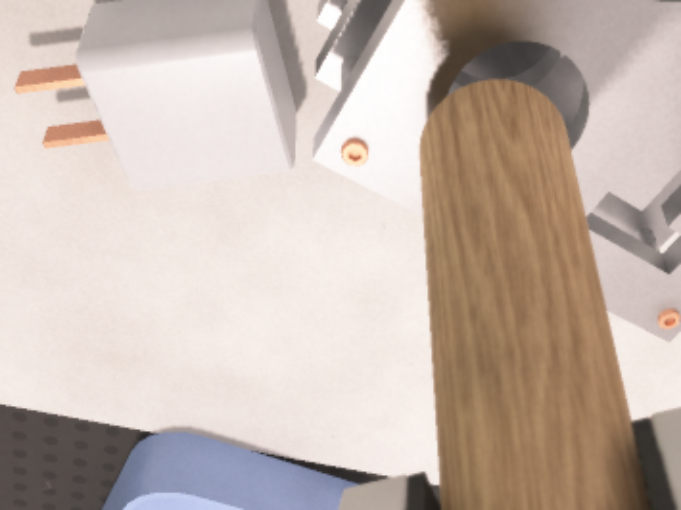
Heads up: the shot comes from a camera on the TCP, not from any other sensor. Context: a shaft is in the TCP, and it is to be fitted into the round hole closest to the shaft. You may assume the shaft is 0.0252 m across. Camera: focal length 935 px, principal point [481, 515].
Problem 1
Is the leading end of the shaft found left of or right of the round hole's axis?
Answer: left

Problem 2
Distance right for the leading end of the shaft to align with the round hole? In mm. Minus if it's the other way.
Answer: 5

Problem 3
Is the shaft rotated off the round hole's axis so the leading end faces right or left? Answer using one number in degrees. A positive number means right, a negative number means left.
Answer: 1

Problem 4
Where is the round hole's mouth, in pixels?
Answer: [517, 113]

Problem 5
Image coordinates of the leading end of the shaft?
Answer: [493, 150]

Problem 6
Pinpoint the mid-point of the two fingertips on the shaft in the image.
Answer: [540, 490]

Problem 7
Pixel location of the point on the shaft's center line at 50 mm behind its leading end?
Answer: [523, 361]

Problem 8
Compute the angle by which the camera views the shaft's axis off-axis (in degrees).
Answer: 33 degrees

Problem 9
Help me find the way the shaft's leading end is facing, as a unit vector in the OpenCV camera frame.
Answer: [-0.07, -0.81, 0.58]

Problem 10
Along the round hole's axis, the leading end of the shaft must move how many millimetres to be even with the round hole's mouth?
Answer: 10 mm

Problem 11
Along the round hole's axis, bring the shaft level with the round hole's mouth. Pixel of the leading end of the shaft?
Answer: [488, 118]

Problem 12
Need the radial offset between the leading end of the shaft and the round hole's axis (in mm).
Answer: 5 mm
